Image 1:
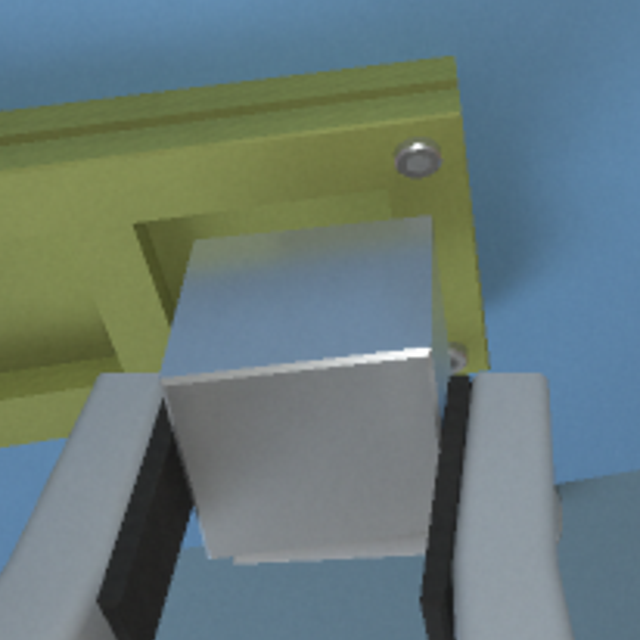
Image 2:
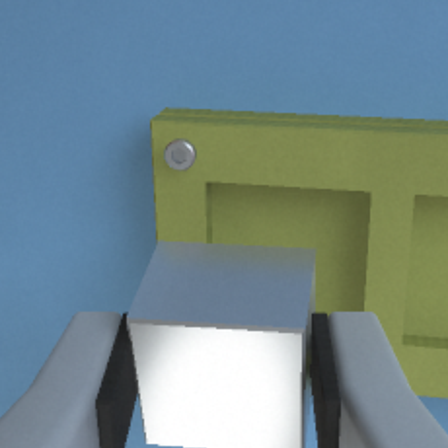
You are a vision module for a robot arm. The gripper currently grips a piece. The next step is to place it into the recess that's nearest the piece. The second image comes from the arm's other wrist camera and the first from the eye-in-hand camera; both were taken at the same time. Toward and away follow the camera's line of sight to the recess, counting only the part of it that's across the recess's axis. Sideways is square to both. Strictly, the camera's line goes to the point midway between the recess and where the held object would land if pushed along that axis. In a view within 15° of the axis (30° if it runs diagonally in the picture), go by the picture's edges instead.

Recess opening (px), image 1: [282, 284]
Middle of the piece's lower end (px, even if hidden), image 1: [330, 312]
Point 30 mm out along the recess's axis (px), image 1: [275, 513]
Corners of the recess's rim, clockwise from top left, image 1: [131, 223], [387, 188], [412, 337], [185, 372]
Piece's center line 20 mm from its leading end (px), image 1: [316, 449]
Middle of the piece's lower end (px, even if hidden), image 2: [240, 305]
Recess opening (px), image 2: [285, 263]
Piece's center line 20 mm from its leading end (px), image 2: [220, 385]
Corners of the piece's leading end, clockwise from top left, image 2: [163, 241], [312, 249], [311, 364], [175, 355]
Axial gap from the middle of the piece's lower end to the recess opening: 9 mm
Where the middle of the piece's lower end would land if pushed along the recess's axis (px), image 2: [250, 283]
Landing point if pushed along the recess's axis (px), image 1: [330, 252]
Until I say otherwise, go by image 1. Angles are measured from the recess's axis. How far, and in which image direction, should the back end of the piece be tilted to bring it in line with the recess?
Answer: 5° to the right
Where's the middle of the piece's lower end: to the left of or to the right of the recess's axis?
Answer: Right
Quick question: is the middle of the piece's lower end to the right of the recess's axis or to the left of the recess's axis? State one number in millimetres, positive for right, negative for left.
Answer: 6
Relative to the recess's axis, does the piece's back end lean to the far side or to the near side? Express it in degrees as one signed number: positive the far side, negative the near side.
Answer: -10
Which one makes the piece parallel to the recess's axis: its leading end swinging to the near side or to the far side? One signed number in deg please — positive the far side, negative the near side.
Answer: -10
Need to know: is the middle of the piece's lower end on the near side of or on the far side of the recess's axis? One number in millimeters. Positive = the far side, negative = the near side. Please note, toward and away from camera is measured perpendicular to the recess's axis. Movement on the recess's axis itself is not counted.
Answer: -6
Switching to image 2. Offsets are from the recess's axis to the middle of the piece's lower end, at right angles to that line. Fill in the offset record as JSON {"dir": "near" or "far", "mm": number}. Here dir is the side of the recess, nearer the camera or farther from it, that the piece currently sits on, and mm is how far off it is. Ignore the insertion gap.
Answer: {"dir": "far", "mm": 7}
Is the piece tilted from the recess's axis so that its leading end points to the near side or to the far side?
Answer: Near side
